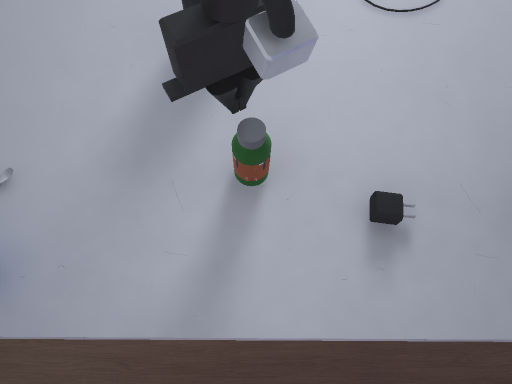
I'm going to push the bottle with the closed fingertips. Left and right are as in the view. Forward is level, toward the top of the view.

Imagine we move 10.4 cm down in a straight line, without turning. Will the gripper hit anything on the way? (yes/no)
yes
